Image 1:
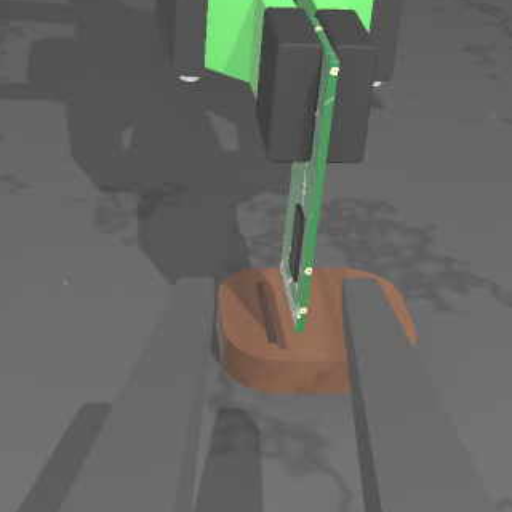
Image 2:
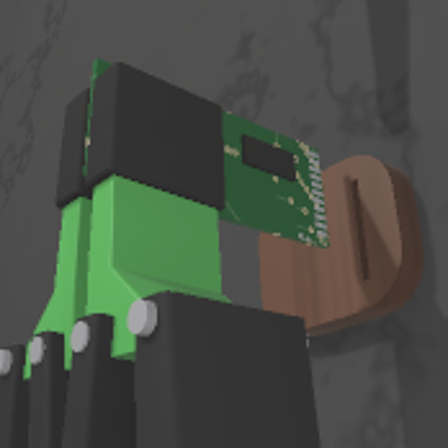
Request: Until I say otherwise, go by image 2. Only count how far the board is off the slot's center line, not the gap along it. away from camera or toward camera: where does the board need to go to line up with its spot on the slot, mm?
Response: toward camera, 8 mm
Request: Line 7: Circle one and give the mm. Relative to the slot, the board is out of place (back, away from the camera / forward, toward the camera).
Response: Back, away from the camera, 8 mm
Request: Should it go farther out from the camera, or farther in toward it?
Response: Farther in toward the camera, 8 mm.
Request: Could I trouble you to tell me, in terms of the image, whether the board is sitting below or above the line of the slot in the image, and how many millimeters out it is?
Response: Above, 4 mm
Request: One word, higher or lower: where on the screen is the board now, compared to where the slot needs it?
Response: higher
